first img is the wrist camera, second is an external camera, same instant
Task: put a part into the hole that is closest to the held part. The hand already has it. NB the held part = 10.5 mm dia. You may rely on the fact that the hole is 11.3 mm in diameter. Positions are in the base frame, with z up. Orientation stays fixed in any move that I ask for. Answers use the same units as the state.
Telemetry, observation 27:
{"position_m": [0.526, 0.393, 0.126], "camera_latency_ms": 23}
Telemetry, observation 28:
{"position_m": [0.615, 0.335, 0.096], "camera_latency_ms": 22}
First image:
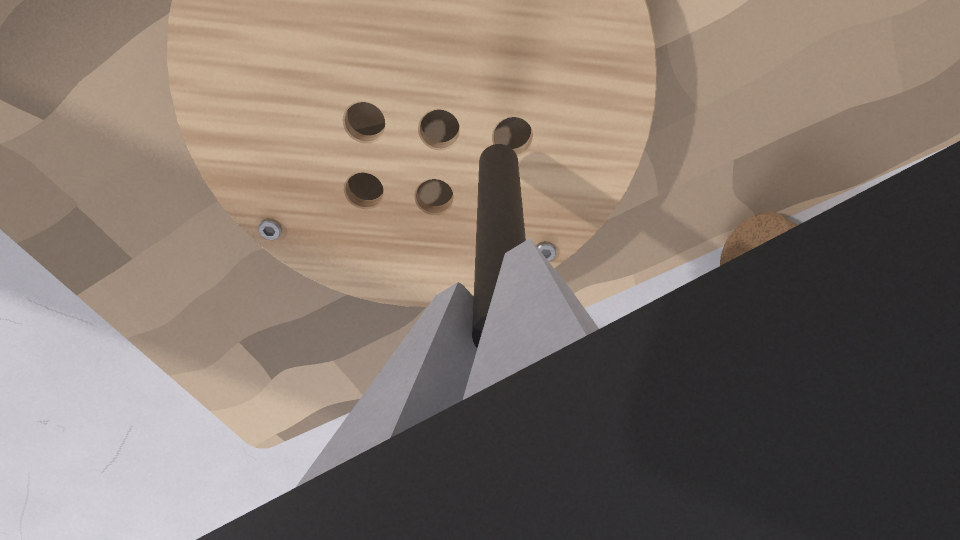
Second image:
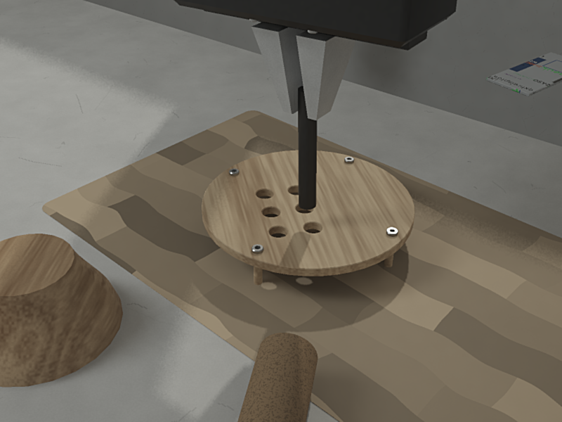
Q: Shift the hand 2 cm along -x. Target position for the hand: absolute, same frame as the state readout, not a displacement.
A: [0.595, 0.335, 0.096]
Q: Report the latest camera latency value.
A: 22 ms
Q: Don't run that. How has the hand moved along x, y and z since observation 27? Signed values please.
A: [0.089, -0.058, -0.030]
